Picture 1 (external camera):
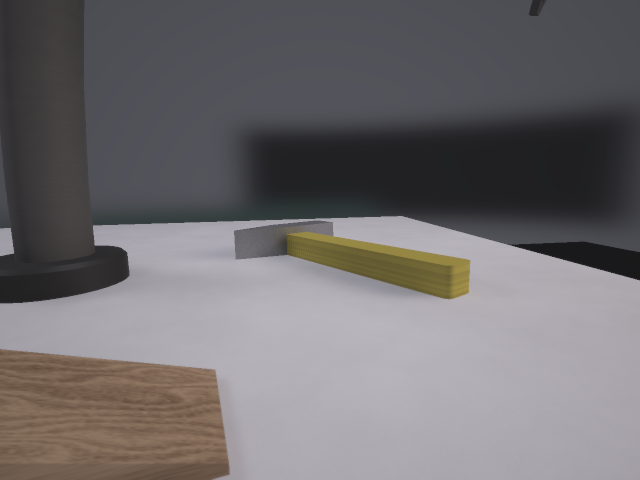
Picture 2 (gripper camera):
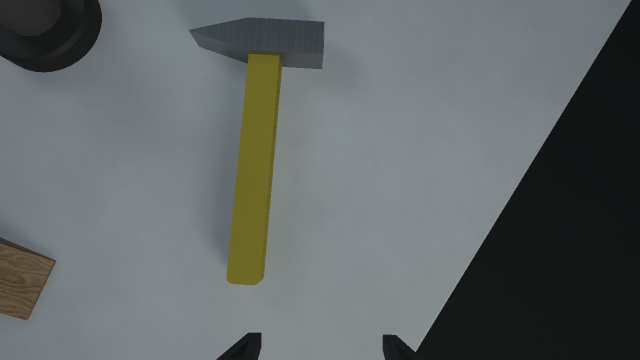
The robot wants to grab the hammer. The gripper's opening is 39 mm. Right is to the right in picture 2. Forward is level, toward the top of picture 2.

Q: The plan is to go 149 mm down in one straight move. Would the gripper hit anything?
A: No.
